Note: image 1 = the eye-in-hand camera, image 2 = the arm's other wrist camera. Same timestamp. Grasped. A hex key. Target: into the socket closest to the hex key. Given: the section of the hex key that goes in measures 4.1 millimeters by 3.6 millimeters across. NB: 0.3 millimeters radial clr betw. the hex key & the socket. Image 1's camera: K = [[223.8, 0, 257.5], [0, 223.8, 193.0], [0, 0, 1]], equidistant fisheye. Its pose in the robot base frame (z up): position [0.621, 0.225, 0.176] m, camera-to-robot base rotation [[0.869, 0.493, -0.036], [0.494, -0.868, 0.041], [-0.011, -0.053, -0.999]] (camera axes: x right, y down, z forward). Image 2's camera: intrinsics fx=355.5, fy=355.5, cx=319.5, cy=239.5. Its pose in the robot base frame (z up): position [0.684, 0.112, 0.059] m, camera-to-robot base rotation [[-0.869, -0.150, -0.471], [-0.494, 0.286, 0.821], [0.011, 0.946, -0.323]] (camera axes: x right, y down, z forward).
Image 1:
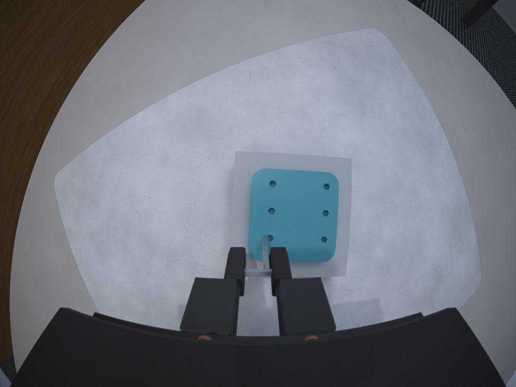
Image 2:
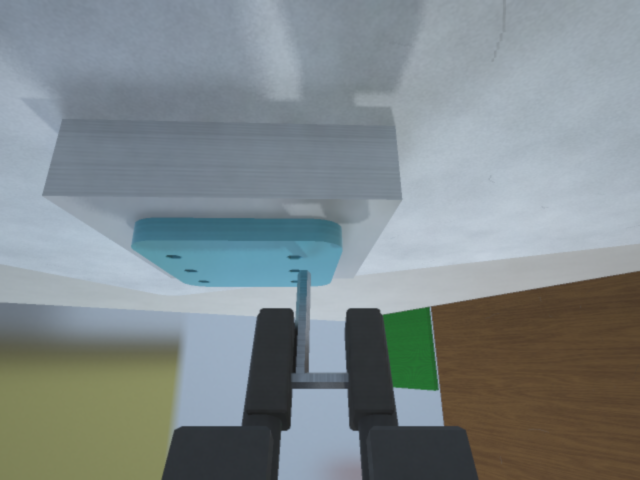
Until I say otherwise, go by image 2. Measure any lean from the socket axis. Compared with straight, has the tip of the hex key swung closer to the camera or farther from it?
farther

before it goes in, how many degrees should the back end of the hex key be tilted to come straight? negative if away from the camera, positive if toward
-25°

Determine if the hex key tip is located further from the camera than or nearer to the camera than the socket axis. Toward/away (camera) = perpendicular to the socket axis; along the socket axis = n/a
Further

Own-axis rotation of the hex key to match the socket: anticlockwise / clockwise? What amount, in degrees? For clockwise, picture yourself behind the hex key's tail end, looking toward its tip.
Hard to tell from this view: somewhere between 8° clockwise and 28° anticlockwise. A closer look or another angle would help.

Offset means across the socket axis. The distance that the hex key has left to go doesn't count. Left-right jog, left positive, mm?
3.2 mm

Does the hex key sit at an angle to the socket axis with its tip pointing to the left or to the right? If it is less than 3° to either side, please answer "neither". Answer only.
neither

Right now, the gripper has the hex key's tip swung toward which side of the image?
Right
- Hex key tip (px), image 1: [265, 237]
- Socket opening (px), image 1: [270, 238]
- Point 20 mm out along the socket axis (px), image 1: [271, 243]
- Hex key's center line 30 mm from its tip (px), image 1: [267, 268]
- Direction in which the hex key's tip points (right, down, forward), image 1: [0.00, -0.38, 0.93]
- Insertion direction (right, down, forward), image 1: [0.01, 0.05, 1.00]
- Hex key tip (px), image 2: [304, 273]
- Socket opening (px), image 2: [294, 257]
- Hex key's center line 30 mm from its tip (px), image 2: [300, 365]
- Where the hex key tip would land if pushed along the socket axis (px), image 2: [304, 258]
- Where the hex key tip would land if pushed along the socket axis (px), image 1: [265, 236]
